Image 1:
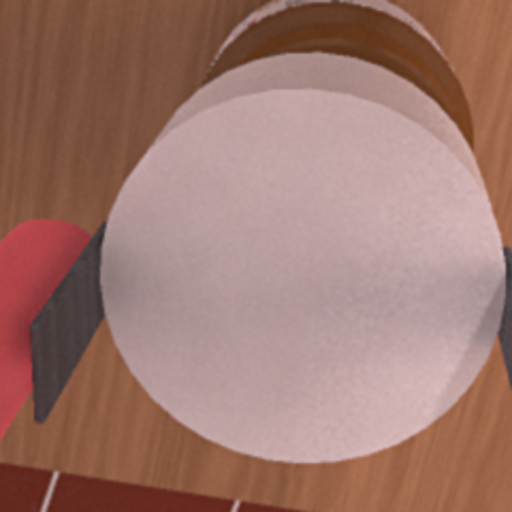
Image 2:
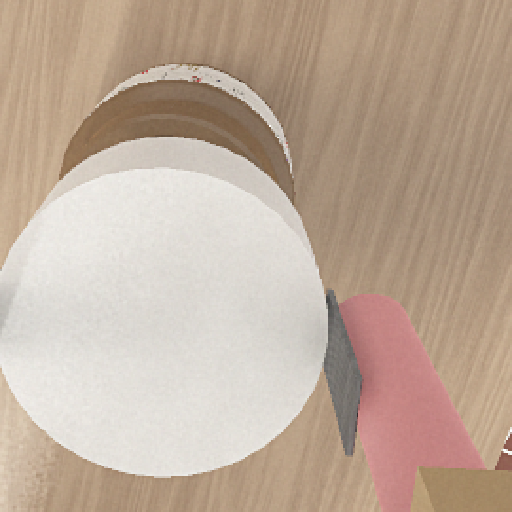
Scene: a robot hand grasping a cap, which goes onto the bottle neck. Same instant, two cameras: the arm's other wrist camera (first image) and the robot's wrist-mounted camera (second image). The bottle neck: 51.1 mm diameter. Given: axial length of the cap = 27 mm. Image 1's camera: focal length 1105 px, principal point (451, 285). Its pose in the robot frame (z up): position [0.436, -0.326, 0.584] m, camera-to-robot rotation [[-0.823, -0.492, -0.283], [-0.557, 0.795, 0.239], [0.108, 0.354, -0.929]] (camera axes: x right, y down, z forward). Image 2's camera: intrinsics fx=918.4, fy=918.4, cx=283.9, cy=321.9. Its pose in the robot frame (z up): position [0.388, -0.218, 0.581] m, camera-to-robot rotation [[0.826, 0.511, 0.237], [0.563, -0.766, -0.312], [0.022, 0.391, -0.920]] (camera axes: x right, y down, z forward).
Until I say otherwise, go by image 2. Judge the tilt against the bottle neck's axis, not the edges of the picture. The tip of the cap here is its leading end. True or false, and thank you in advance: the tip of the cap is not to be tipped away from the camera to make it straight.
True

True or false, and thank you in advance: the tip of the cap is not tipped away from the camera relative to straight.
False

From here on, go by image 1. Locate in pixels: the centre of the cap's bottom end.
(315, 226)

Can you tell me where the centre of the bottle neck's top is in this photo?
(335, 176)

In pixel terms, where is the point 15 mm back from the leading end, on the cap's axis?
(310, 259)

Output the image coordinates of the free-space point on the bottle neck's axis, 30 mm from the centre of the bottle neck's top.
(336, 224)

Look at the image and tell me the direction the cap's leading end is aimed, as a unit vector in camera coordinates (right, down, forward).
[-0.07, -0.37, 0.93]

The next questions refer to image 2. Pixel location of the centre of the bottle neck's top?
(168, 228)

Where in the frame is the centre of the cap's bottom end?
(170, 280)

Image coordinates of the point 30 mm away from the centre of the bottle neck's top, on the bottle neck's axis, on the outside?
(154, 273)

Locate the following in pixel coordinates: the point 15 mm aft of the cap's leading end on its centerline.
(166, 307)

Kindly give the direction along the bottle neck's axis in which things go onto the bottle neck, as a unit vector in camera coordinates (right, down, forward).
[-0.02, -0.39, 0.92]

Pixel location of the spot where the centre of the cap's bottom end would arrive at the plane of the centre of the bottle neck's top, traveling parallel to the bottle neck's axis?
(183, 230)

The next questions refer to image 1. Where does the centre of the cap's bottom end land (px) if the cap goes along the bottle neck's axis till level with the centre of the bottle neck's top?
(316, 173)
